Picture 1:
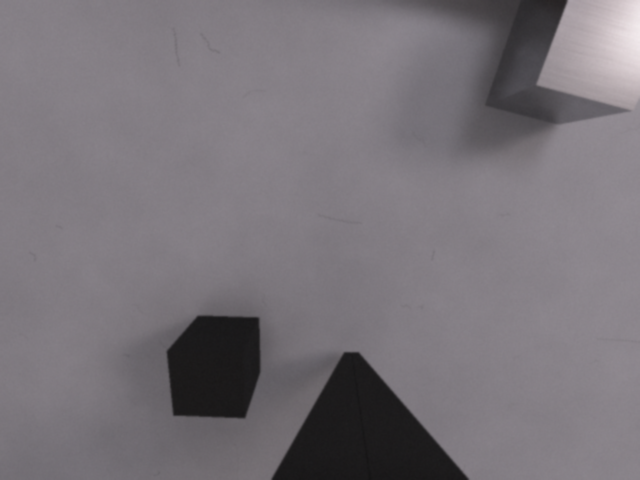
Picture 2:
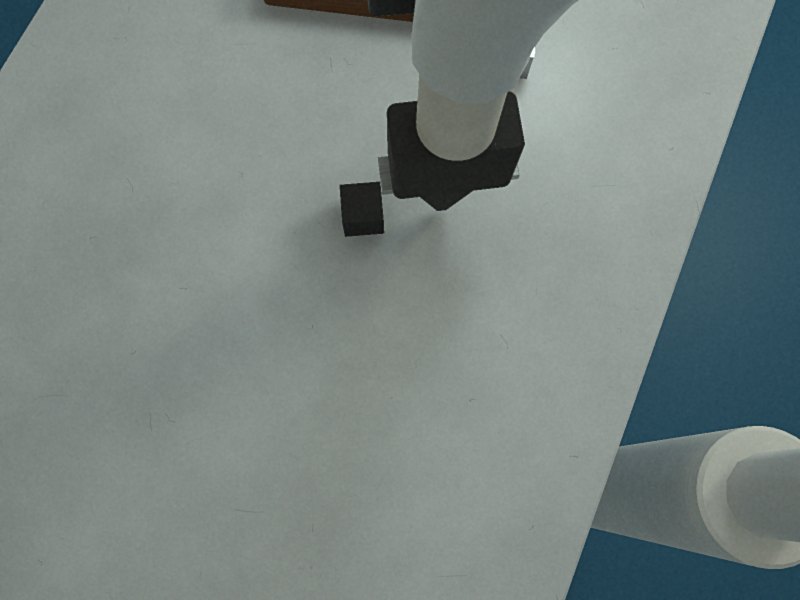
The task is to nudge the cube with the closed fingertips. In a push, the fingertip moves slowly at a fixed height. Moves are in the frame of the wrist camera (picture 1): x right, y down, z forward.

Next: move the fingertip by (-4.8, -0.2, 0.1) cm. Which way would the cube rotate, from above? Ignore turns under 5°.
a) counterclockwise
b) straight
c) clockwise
b

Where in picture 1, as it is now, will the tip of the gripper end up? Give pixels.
(245, 350)

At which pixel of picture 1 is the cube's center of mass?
(219, 362)
